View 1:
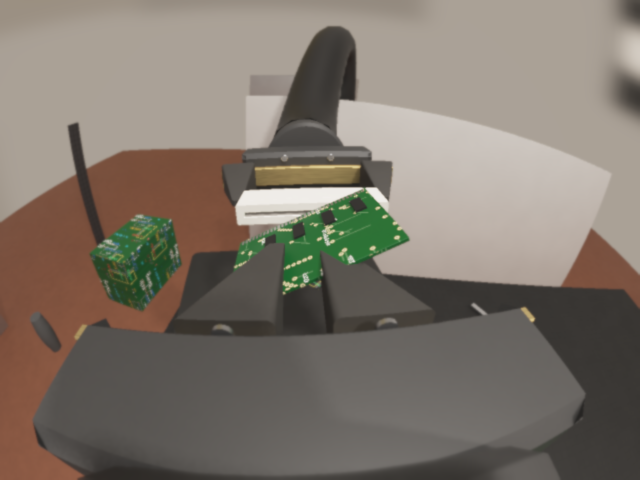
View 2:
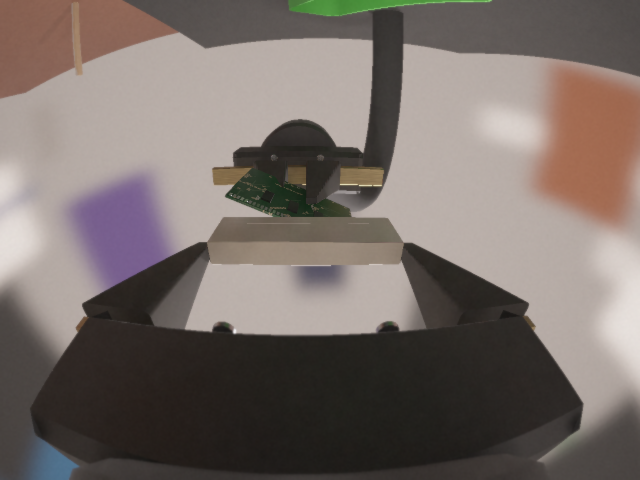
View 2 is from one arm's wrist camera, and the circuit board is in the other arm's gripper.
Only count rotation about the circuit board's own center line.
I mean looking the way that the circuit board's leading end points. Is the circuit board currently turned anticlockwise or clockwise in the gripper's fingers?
anticlockwise
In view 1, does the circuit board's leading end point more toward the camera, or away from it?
away
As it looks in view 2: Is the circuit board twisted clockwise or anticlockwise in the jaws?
clockwise
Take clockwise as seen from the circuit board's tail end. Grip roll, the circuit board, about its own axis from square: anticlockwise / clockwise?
anticlockwise
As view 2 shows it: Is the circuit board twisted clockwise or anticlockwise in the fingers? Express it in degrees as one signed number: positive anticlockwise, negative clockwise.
-22.8
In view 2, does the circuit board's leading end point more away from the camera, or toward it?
toward
